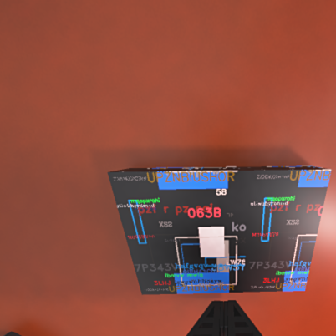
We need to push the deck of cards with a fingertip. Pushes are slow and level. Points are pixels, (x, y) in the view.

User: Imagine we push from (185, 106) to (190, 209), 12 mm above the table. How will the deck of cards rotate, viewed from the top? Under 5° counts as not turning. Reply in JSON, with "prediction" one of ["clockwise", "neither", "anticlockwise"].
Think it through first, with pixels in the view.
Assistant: In the view, it goes mostly down.
The center of mass is at (222, 233).
The push's line passes left of the center of mass.
Pushing down, left of the center of mass, turns it counterclockwise.
Answer: {"prediction": "anticlockwise"}
